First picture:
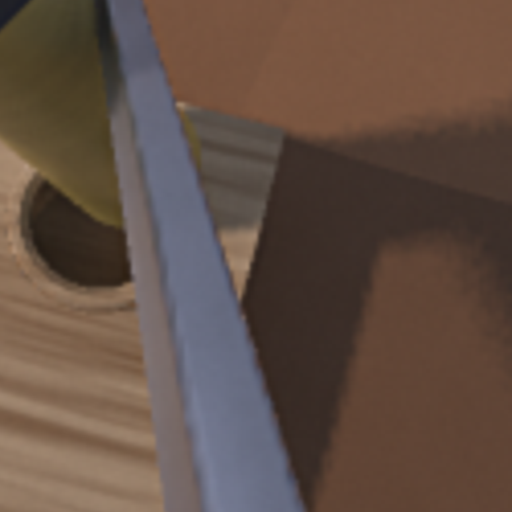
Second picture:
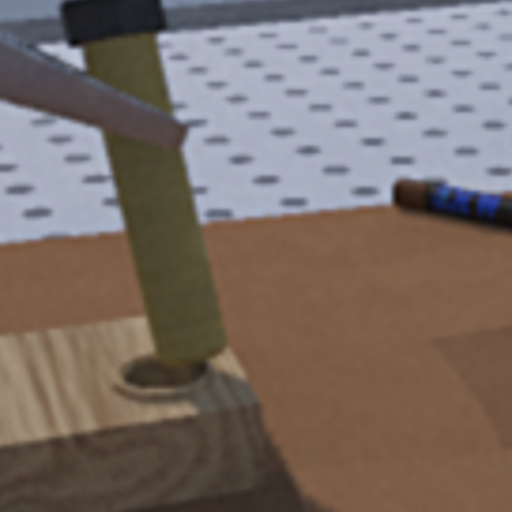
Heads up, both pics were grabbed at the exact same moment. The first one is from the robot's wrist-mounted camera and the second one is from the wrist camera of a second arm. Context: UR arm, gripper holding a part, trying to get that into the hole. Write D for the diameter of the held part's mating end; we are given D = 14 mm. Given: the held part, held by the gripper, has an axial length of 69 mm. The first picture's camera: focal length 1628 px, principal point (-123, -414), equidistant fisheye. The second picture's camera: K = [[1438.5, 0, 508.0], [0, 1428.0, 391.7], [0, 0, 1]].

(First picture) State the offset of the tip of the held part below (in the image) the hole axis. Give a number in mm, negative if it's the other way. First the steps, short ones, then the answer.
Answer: Tip at (136, 164), hole at (101, 217)
Gap along the axis ≈ 2.3 mm
Pushed straight in, it lands at (135, 170)
Its miss has a component of 45.5 px up in the image
Scale that way ≈ 9.27 px/mm
Offset = 45.5 / 9.27 = 4.9 mm
So: -4.9
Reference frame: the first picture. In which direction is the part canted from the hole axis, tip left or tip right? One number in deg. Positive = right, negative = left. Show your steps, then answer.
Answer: Tip at (136, 164)
30 mm back along its center line: (54, 80)
If it were straight, that would be at (162, 71)
The difference has a component of 106.9 px left
At about 11.71 px/mm, that's 106.9 / 11.71 = 9.1 mm
Its tail end leans asin(9.1 / 30) = 18° that way, so its tip points right
So: 18
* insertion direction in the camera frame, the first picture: [0.07, 0.58, 0.81]
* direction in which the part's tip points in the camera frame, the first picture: [0.37, 0.55, 0.75]
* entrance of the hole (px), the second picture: (163, 370)
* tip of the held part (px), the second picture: (194, 358)
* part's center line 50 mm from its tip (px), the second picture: (132, 99)
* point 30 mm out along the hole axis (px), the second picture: (148, 224)
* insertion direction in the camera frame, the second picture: [-0.02, 0.89, 0.45]
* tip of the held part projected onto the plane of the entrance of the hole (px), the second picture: (195, 369)
